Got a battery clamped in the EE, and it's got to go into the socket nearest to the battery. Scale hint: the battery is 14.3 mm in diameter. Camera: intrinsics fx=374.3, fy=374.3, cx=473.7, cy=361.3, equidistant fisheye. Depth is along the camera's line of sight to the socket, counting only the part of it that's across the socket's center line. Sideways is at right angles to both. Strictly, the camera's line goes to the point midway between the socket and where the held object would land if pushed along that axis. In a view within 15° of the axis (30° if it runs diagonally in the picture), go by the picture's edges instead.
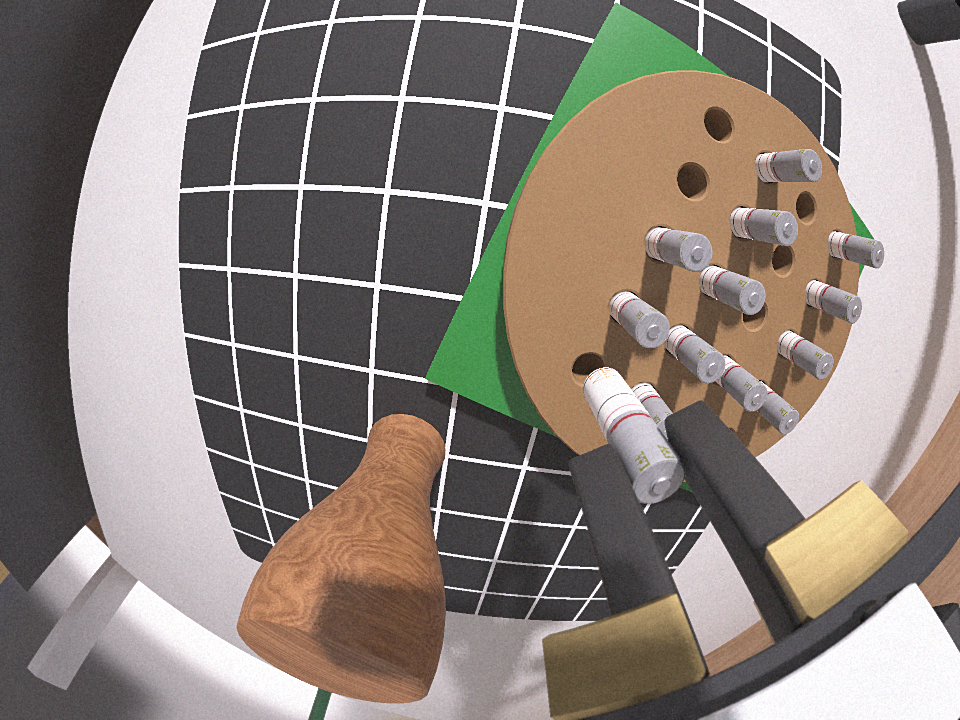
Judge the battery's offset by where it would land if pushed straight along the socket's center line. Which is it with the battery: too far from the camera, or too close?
Too close to the camera, 14.9 mm.

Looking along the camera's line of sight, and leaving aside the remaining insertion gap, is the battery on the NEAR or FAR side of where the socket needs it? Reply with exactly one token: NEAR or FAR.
NEAR

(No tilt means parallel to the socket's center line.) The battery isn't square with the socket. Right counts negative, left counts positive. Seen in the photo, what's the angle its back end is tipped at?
-2°

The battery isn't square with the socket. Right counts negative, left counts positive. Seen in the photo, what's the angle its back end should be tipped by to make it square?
2°

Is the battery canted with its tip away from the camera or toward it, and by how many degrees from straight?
Tip toward the camera, 3°

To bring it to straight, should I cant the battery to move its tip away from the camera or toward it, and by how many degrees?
Tip away from the camera, 3°
